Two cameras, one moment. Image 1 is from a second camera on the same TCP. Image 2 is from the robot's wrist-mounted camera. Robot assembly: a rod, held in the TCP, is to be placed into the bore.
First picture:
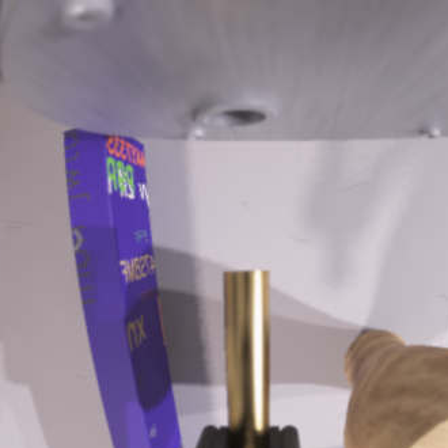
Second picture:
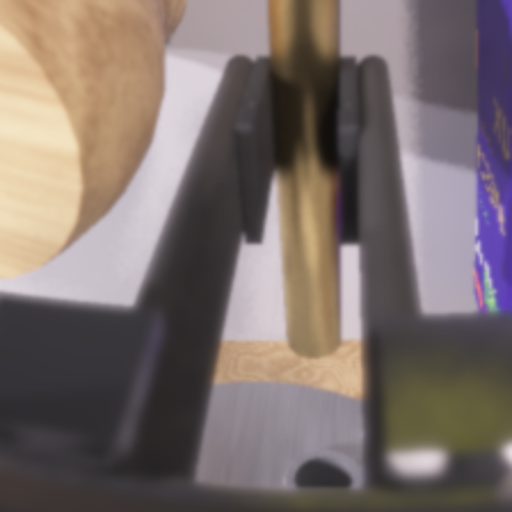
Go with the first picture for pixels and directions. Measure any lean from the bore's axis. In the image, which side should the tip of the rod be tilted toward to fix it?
Left
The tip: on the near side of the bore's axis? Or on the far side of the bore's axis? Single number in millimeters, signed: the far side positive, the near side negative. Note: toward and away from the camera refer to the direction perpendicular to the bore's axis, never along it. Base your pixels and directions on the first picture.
+9.8
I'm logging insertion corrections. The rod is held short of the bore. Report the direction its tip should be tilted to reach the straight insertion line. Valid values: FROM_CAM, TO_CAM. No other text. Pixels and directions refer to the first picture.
TO_CAM
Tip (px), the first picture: (246, 270)
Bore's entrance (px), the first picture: (235, 118)
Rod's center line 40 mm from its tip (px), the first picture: (249, 431)
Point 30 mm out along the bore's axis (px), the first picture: (243, 258)
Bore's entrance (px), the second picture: (323, 478)
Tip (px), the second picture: (314, 338)
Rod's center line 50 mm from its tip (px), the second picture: (306, 114)
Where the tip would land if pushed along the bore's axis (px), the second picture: (326, 444)
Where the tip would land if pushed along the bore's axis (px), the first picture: (237, 130)
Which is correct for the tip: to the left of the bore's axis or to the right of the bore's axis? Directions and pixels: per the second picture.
Right
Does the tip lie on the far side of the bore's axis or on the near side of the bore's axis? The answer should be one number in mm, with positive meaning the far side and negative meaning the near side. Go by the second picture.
+9.7
